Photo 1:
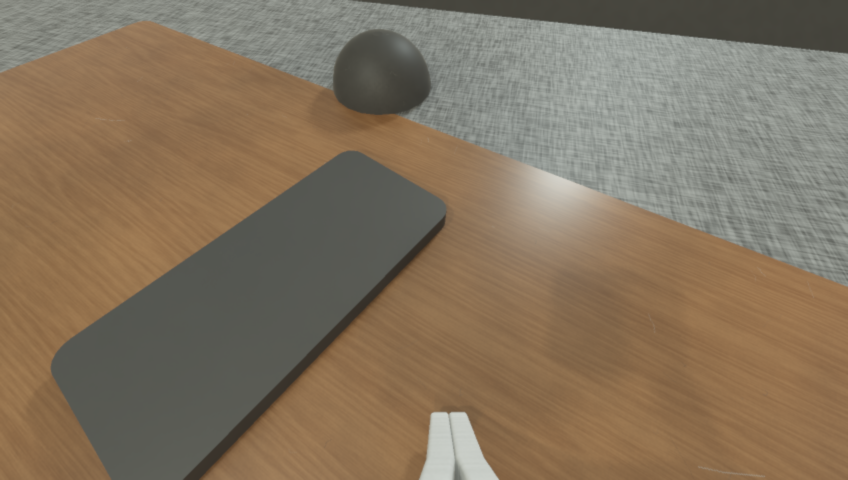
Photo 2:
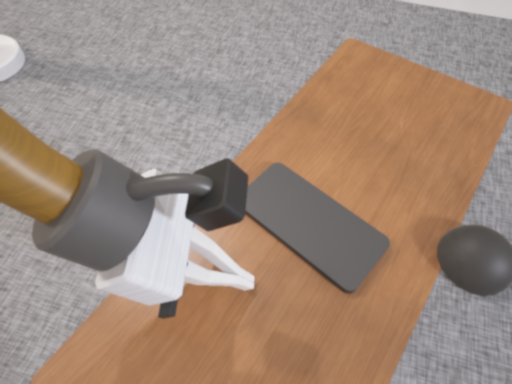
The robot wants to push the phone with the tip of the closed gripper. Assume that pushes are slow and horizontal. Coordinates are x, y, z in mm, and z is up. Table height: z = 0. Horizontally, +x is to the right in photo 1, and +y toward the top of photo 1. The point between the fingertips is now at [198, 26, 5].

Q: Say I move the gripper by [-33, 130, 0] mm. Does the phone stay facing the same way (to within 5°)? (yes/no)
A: no
